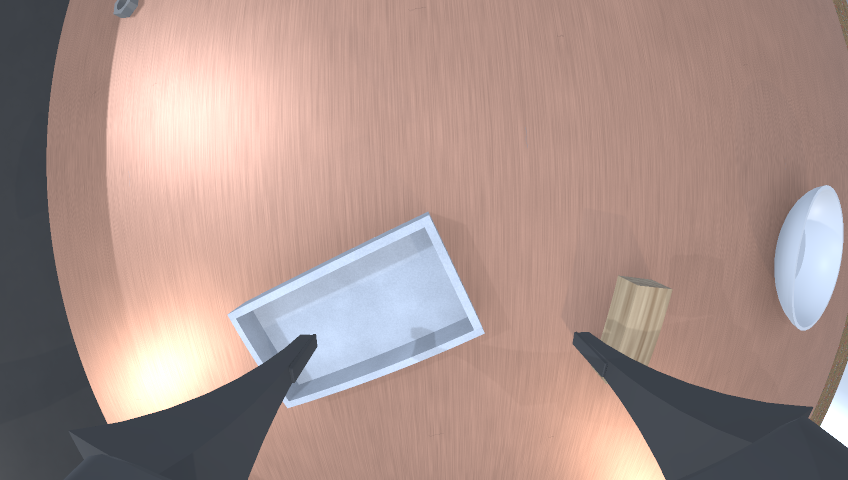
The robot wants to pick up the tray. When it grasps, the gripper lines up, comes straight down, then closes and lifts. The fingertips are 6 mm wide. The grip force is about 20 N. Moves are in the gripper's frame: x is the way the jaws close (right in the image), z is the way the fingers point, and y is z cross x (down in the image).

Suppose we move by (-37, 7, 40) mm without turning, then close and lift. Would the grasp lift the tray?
No.

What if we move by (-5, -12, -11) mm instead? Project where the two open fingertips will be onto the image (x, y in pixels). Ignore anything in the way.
(293, 322) and (577, 321)

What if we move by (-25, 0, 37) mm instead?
(292, 306) and (498, 309)

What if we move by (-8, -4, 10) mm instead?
(305, 321) and (548, 321)

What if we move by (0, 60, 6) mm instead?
(336, 440) and (546, 436)

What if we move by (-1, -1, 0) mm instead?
(314, 338) and (571, 336)

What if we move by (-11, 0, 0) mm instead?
(291, 338) and (548, 339)

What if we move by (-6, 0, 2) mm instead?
(303, 337) and (557, 336)
